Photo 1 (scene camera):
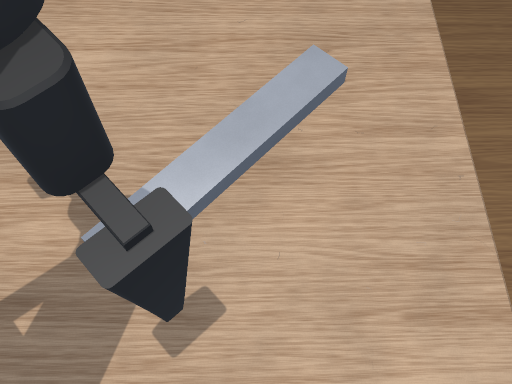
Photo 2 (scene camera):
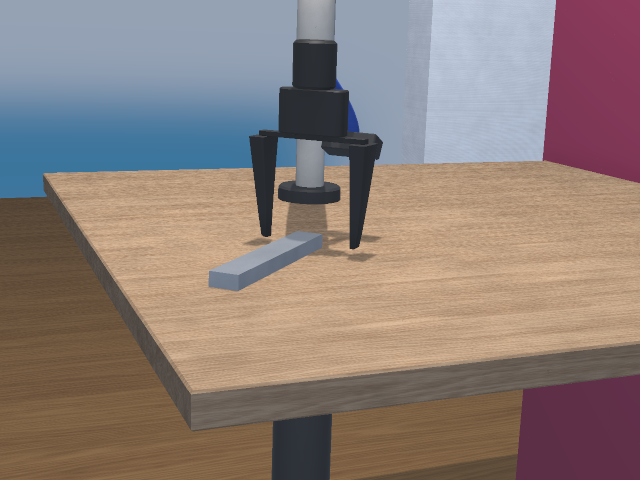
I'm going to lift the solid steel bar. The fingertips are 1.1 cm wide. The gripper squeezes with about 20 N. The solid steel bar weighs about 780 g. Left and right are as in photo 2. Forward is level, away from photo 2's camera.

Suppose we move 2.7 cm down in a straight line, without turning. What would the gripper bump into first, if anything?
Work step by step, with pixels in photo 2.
Path of the gripper's tip: (309, 242) to (308, 265)
Height above the table: 0.7 cm to -2.0 cm
After 0.9 cm, a finger hits the table at (352, 254).
Answer: The table
